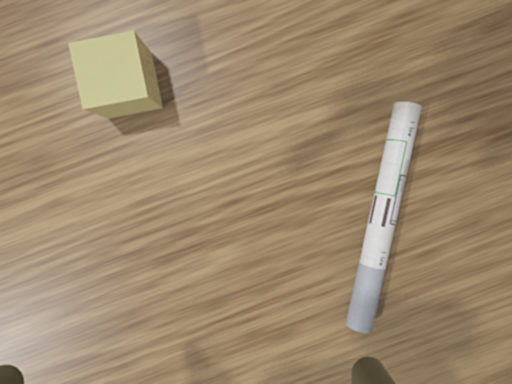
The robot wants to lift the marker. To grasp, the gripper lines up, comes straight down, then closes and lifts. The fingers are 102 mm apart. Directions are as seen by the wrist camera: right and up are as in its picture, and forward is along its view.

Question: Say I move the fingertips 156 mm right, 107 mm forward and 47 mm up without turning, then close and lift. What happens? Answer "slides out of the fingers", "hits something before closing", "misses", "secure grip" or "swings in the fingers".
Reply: hits something before closing

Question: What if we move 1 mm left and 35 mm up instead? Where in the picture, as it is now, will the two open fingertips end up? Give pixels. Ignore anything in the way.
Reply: (23, 270) and (346, 264)

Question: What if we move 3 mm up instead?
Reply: (27, 374) and (350, 366)

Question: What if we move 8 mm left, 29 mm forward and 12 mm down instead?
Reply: (54, 373) and (312, 367)

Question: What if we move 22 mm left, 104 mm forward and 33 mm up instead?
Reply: (98, 236) and (269, 234)
